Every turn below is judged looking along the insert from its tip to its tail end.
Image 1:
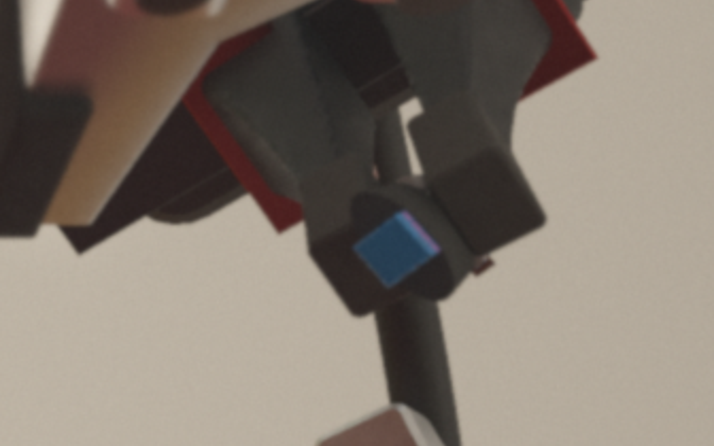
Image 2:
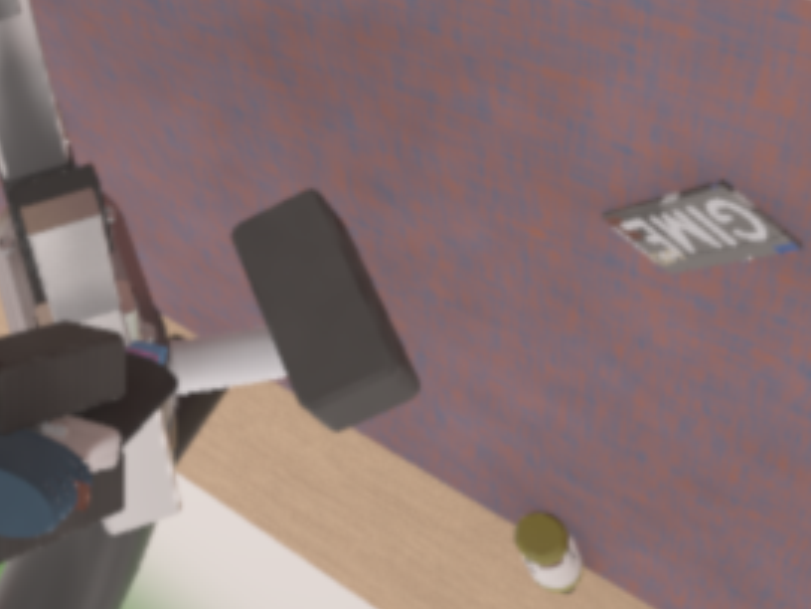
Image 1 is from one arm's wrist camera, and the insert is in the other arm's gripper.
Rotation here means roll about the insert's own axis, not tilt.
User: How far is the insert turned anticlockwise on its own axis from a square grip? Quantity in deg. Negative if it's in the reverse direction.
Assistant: 9.4
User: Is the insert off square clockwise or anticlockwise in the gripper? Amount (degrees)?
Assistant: 9.4° anticlockwise
